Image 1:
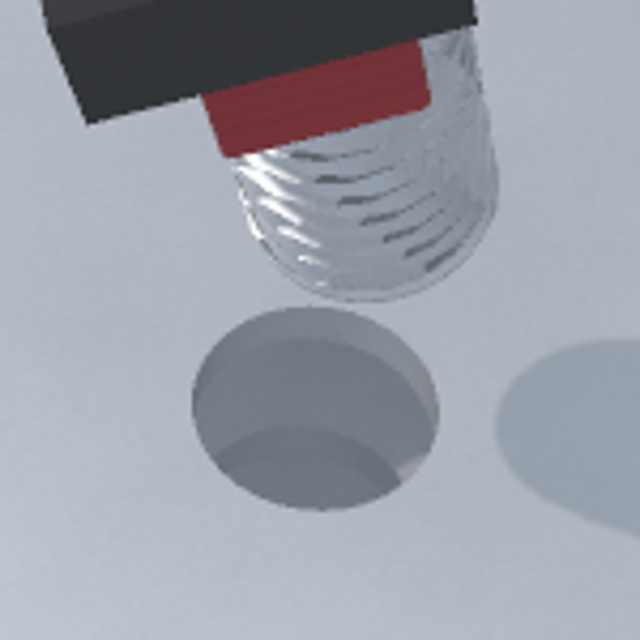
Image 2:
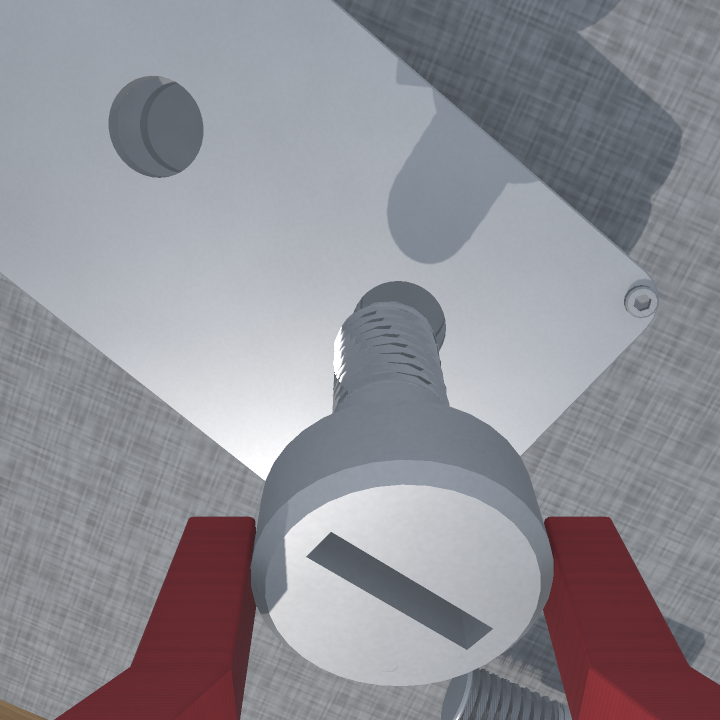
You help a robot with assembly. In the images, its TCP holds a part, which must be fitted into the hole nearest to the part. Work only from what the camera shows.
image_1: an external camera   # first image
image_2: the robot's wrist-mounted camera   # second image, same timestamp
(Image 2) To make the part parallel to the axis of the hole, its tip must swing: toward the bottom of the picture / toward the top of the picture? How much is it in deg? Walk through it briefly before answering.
Tip at (385, 345)
50 mm back along its center line: (397, 517)
If it were straight, that would be at (357, 440)
The difference has a component of 80.5 px toward the bottom of the picture
At about 6.78 px/mm, that's 80.5 / 6.78 = 11.9 mm
Its rear end leans asin(11.9 / 50) = 14° that way, so its tip points toward the top of the picture
Answer: 14 degrees down

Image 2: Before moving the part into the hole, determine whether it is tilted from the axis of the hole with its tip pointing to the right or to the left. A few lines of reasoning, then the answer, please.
Tip at (385, 345)
50 mm back along its center line: (397, 517)
If it were straight, that would be at (357, 440)
The difference has a component of 39.1 px to the right
At about 7.33 px/mm, that's 39.1 / 7.33 = 5.3 mm
Its rear end leans asin(5.3 / 50) = 6° that way, so its tip points to the left
Answer: left

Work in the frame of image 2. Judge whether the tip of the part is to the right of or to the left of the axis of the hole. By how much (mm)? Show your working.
Tip at (385, 345), hole at (398, 327)
Gap along the axis ≈ 27.1 mm
Pushed straight in, it lands at (395, 315)
Its miss has a component of 3.5 px to the left
Scale that way ≈ 4.45 px/mm
Offset = 3.5 / 4.45 = 0.8 mm
Answer: 0.8 mm left

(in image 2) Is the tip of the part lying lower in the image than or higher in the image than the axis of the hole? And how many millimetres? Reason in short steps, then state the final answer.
Tip at (385, 345), hole at (398, 327)
Gap along the axis ≈ 27.1 mm
Pushed straight in, it lands at (395, 315)
Its miss has a component of 12.7 px toward the top of the picture
Scale that way ≈ 4.34 px/mm
Offset = 12.7 / 4.34 = 2.9 mm
Answer: 2.9 mm higher
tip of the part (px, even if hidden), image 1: (374, 197)
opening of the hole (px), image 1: (315, 405)
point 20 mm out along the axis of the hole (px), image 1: (332, 264)
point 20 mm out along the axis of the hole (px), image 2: (392, 350)
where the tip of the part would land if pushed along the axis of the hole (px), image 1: (346, 393)

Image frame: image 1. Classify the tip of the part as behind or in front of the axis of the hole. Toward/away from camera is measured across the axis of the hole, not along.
behind

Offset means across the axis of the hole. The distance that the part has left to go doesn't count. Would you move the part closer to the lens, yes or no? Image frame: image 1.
Yes

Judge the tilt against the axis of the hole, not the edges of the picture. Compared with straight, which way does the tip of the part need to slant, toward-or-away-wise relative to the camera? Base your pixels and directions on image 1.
Toward the camera

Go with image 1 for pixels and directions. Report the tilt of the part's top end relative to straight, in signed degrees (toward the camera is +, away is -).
+10°
